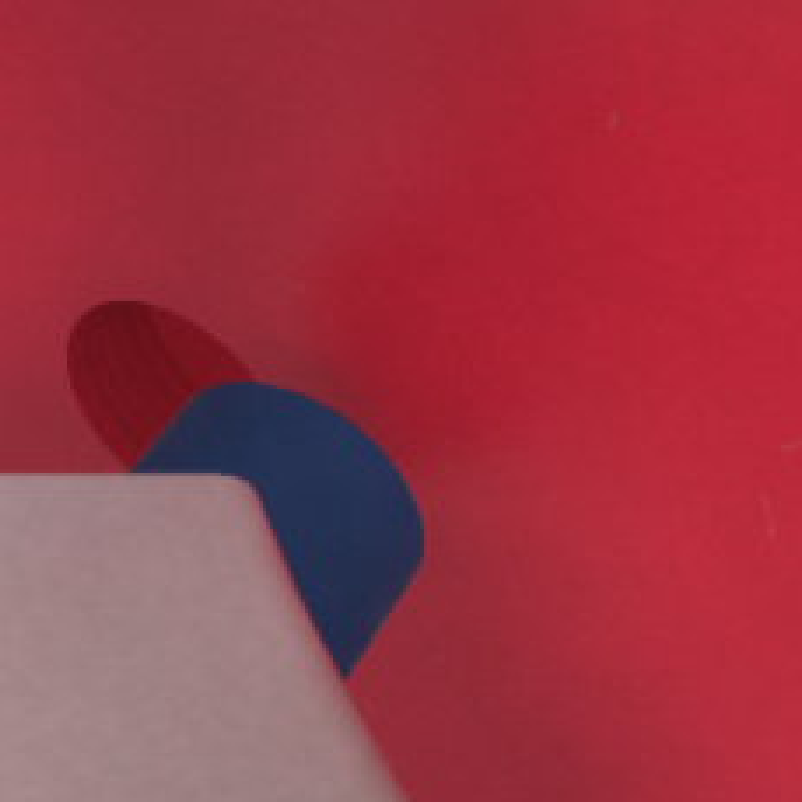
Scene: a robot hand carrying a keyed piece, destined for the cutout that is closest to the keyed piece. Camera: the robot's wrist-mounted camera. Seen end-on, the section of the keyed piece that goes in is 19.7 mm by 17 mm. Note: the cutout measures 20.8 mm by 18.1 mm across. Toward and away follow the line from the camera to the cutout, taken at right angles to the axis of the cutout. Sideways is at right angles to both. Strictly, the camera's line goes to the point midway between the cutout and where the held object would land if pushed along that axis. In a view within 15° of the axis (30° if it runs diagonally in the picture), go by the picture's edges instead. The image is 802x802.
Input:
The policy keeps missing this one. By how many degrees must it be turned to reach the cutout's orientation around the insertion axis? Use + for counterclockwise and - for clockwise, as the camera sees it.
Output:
-3°

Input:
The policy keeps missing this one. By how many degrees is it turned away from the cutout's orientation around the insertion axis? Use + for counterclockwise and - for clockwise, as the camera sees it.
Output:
3°

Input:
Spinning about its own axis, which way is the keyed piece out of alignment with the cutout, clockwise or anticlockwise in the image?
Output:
It's out anticlockwise.

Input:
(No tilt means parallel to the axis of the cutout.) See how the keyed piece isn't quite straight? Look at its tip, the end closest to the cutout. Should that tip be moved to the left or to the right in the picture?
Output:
Right

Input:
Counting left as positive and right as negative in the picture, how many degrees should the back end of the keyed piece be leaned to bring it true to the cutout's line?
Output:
3°

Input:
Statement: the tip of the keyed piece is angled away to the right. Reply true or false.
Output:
false

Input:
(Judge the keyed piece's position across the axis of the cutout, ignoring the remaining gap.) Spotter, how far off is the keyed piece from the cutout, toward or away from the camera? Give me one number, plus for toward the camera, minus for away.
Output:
+13 mm

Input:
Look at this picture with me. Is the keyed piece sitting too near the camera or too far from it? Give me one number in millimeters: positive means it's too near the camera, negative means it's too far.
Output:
+13 mm

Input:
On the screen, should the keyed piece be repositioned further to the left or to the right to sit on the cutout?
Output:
It should be repositioned further to the left.

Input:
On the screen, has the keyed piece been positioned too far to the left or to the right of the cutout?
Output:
It has been positioned too far to the right.

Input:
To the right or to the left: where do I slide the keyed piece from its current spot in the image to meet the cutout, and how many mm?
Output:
To the left, 9 mm
